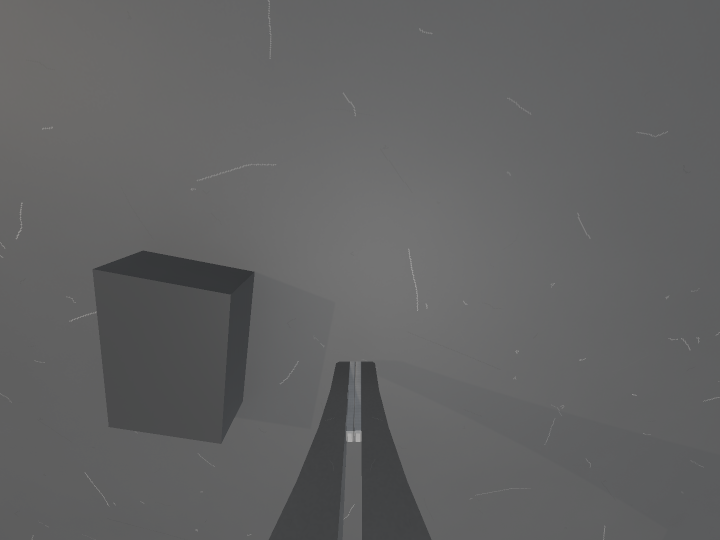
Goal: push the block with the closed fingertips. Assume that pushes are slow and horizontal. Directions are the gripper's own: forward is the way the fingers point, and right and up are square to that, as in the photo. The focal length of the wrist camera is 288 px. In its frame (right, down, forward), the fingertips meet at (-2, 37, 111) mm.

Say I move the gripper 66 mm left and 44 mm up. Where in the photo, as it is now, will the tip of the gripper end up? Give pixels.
(156, 256)

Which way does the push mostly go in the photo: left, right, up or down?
left

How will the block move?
It slides, and turns counterclockwise by about 45° (seen from above).
